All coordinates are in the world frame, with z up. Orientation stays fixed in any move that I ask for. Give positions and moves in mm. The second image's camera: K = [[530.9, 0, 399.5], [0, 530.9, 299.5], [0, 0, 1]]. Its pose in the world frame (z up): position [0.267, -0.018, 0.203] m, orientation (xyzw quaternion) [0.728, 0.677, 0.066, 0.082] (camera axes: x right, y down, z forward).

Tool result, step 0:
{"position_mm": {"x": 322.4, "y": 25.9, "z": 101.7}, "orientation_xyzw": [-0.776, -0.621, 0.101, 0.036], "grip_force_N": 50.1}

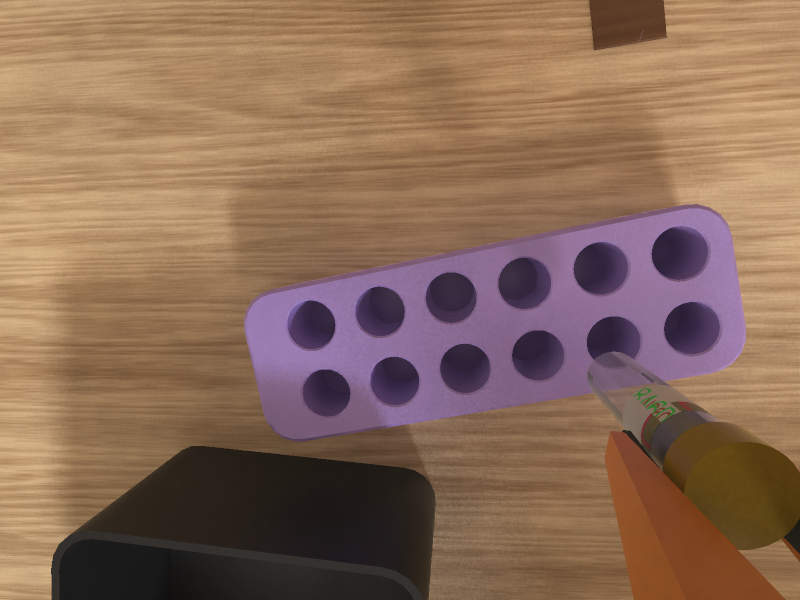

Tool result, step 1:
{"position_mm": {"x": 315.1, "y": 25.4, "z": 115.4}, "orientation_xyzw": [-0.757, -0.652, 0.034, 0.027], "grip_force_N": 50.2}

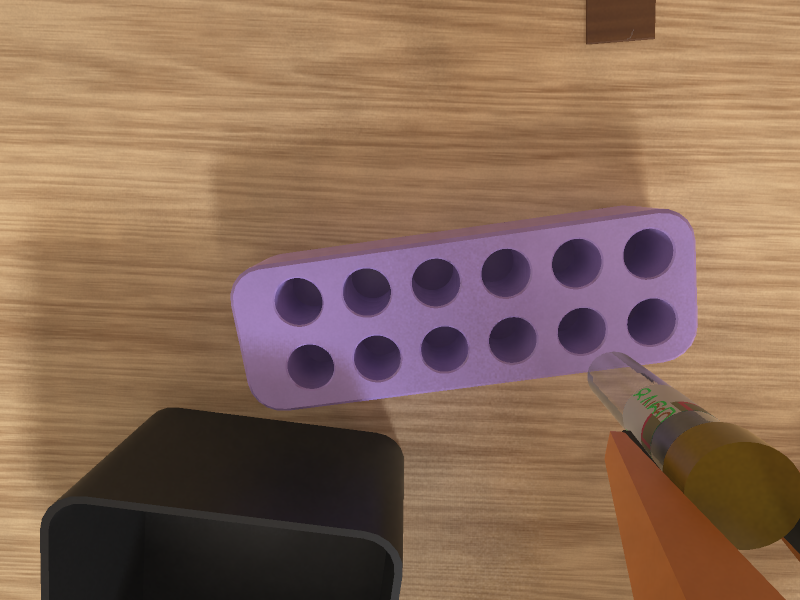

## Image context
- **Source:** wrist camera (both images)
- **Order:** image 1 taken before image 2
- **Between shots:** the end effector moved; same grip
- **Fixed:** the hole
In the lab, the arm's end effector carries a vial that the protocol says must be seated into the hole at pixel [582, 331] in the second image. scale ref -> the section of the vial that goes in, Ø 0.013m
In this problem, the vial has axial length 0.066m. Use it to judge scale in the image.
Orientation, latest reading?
[-0.757, -0.652, 0.034, 0.027]

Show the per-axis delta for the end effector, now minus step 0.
{"x": -7.3, "y": -0.5, "z": 13.7}

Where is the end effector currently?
{"x": 315.1, "y": 25.4, "z": 115.4}

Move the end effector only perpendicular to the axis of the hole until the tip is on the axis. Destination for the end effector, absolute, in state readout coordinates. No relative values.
{"x": 315.0, "y": 30.7, "z": 115.4}
